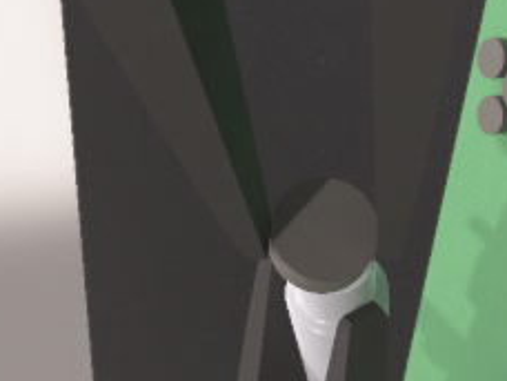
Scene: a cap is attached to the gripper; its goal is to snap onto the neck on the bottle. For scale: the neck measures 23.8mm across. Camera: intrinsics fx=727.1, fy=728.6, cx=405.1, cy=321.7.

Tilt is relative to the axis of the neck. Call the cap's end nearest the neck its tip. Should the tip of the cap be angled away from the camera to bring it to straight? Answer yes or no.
no

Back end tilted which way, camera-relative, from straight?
Toward the camera.

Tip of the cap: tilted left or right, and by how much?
Left by 10°

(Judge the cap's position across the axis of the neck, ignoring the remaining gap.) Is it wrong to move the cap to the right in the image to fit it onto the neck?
No

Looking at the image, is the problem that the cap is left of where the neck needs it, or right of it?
It's left of it.

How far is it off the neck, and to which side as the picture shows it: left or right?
2.8 mm to the left
